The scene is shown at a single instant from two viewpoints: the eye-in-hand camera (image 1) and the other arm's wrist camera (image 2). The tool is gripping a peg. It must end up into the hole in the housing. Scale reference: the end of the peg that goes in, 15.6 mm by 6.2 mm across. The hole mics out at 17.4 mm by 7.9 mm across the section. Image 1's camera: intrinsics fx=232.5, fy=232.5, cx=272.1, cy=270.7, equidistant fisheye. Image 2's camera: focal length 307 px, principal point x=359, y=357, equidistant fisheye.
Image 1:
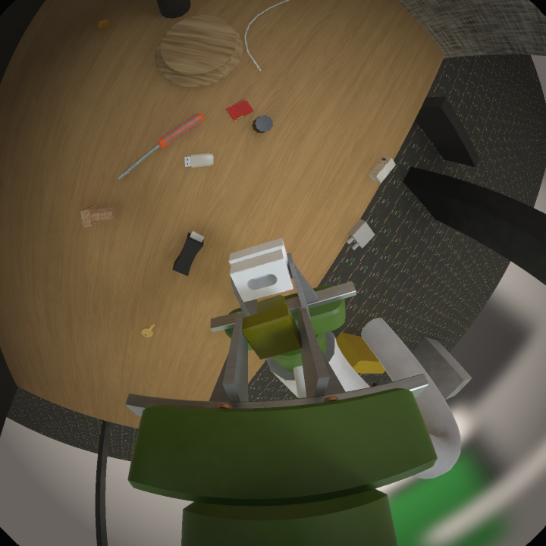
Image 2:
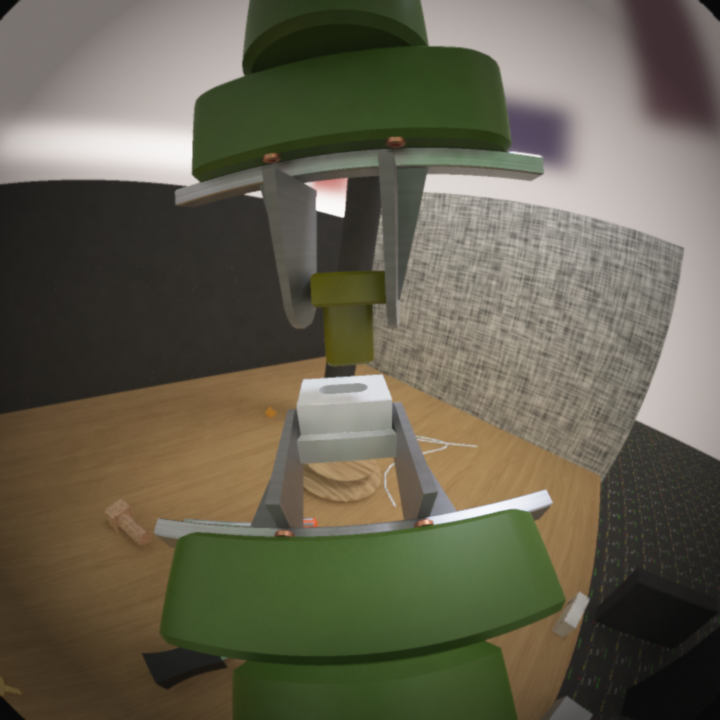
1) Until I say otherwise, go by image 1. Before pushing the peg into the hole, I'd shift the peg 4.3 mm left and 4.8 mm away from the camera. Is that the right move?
No. That move goes the wrong way. Tilt the peg's back end 3° away from the camera, pivoting on its tip. Roll it 4° clockwise, as seen from its back end. Shift the peg 4.3 mm left and 4.8 mm toward the camera. Then push it straight in.

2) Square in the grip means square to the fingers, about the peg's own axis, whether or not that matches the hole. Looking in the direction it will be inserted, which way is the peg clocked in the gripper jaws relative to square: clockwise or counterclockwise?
Counterclockwise

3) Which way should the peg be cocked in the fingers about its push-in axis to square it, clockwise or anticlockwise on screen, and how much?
clockwise, 18°
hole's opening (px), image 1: x=262, y=282
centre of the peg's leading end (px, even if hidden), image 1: x=270, y=301
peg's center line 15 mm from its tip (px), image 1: x=272, y=319
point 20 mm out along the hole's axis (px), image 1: x=262, y=305
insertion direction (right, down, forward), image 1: [-0.05, -0.54, 0.84]
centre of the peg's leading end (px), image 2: x=350, y=363
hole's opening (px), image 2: x=343, y=388
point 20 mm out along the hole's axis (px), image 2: x=339, y=333
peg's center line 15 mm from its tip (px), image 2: x=348, y=317
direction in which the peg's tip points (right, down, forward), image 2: [0.04, 0.96, 0.28]
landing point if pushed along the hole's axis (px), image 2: x=352, y=394
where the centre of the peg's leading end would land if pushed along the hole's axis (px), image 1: x=270, y=288

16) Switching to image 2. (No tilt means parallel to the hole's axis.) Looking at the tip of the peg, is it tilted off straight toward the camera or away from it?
Toward

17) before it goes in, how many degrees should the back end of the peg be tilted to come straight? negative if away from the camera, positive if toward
+3°
